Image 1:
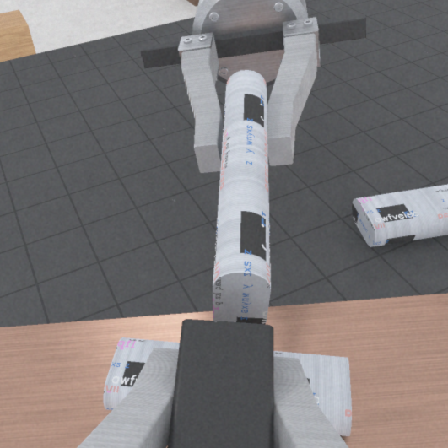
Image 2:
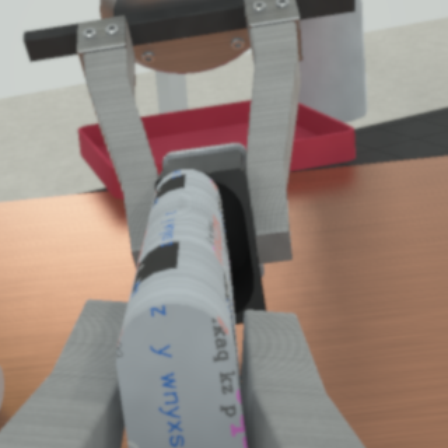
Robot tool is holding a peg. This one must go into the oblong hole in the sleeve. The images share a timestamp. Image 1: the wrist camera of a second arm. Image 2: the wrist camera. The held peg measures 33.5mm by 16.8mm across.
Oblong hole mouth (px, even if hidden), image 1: (225, 353)
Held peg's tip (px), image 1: (240, 305)
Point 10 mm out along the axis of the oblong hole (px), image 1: (227, 322)
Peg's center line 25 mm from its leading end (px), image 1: (242, 240)
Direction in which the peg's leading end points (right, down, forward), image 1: [-0.06, 0.73, -0.68]
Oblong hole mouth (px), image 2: (210, 250)
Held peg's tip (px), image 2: (191, 233)
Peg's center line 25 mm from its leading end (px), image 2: (190, 262)
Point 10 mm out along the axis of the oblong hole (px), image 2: (209, 258)
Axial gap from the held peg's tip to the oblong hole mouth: 12.3 mm
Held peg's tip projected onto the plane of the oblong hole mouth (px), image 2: (193, 225)
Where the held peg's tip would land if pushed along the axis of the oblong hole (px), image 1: (238, 343)
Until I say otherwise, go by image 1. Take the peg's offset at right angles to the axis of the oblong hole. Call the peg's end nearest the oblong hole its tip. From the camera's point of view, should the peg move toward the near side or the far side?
Toward the far side.
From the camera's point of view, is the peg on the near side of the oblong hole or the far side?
The near side.
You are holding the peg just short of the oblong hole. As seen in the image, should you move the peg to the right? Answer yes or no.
No
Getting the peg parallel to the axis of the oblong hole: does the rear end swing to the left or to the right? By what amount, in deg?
1.0° right
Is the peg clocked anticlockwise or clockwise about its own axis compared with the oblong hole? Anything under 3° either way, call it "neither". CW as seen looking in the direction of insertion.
neither
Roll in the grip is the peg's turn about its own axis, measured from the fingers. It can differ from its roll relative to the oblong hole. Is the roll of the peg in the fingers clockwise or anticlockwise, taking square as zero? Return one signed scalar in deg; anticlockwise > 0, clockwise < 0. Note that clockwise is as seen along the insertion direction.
+10.6
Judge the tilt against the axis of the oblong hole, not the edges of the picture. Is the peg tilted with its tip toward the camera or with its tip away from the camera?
It's tilted 4.1° with its tip toward the camera.
